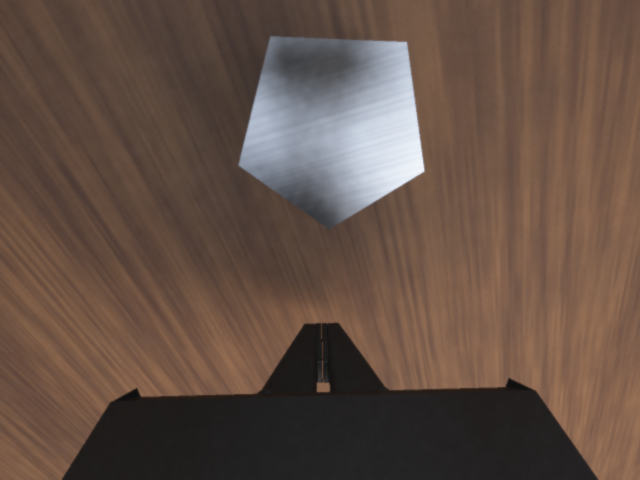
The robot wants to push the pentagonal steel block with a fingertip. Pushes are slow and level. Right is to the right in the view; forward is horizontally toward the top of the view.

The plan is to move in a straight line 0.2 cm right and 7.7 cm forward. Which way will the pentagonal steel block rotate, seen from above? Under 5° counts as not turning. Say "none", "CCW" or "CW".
none

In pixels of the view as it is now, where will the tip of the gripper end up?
(327, 165)

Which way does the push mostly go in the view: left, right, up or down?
up

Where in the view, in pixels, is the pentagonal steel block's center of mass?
(330, 127)
